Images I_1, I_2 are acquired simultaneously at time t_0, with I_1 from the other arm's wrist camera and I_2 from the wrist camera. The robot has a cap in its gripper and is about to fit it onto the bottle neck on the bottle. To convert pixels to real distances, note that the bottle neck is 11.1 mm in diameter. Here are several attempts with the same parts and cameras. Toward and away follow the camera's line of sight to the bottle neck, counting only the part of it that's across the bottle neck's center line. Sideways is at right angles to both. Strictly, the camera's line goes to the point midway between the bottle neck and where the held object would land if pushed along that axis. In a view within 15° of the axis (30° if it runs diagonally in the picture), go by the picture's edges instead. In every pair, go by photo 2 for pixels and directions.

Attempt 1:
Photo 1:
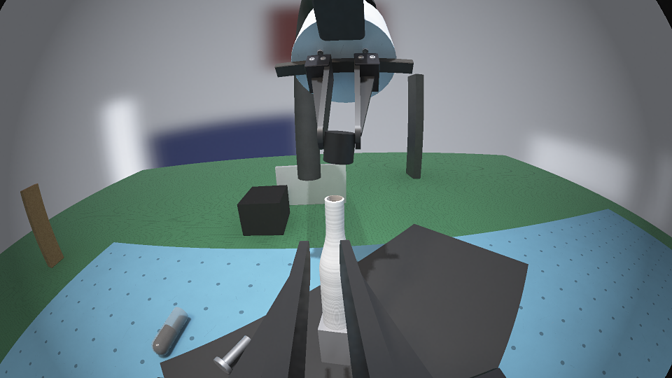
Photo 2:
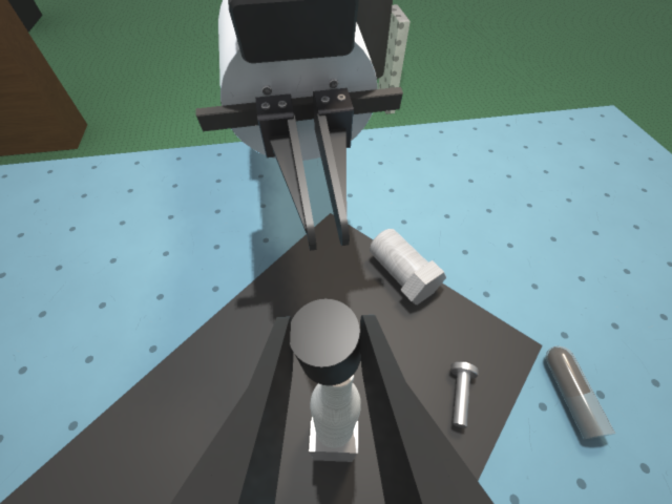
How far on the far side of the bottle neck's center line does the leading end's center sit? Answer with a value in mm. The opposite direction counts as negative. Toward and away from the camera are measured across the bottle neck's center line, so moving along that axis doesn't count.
-2.5

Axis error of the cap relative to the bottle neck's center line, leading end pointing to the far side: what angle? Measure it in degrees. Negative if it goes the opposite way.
0

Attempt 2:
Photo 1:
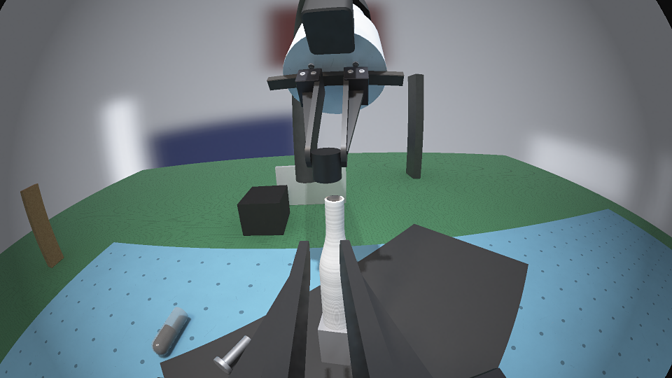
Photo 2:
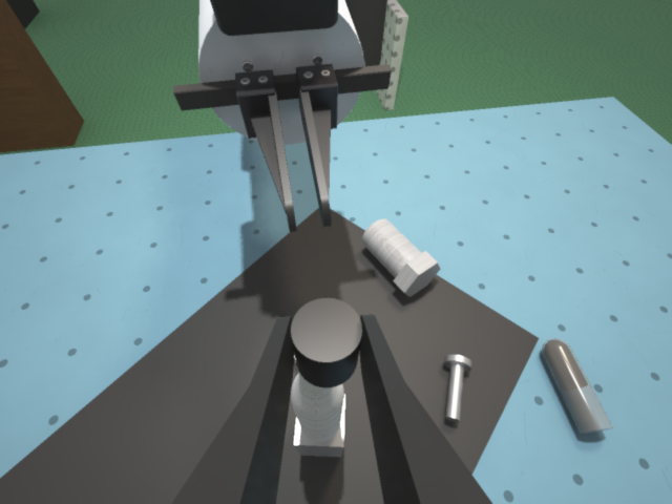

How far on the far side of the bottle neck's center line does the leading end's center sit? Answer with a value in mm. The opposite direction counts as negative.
-5.0

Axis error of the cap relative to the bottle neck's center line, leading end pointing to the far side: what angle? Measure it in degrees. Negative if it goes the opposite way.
-5

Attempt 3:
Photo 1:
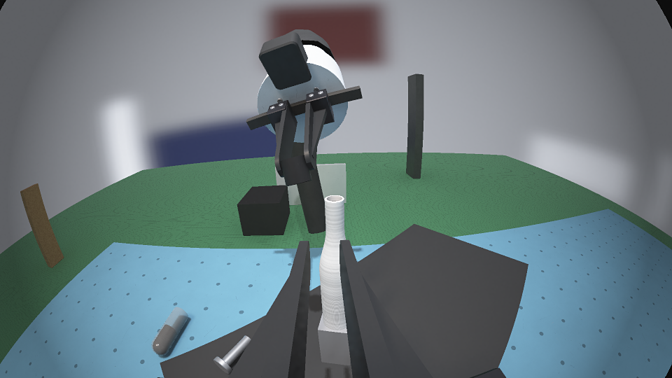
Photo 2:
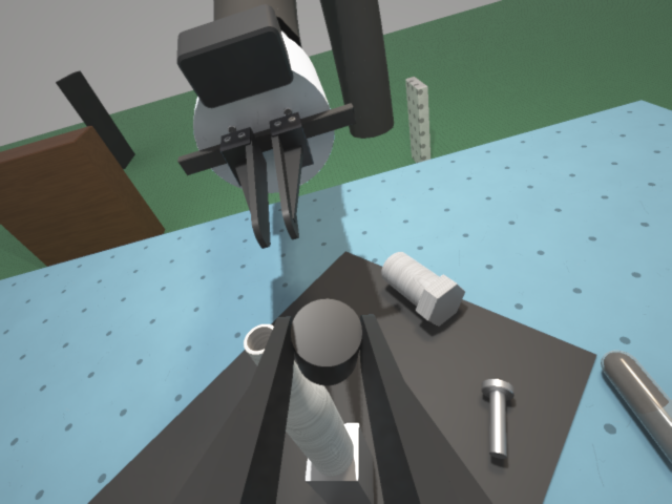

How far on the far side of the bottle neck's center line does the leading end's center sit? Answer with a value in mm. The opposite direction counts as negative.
-21.7

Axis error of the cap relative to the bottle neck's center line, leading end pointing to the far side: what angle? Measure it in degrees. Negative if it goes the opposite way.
+17

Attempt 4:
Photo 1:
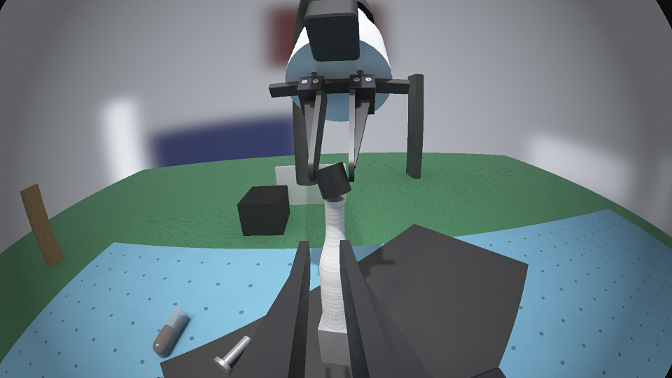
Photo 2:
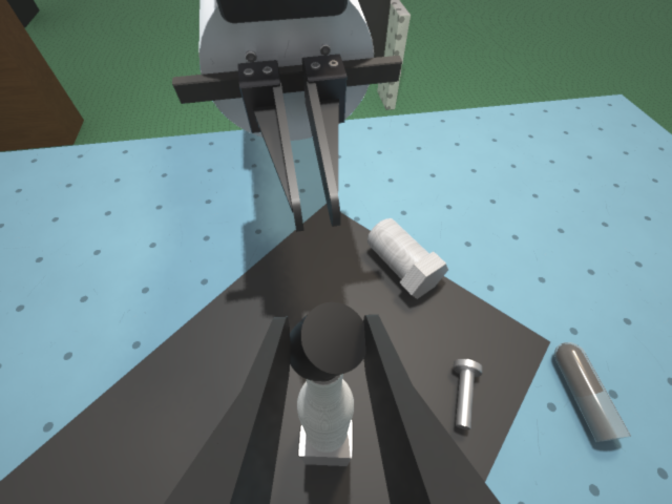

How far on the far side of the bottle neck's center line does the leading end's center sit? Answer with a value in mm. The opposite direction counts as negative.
+3.3

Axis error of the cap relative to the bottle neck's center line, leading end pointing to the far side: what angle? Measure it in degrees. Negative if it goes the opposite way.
+11
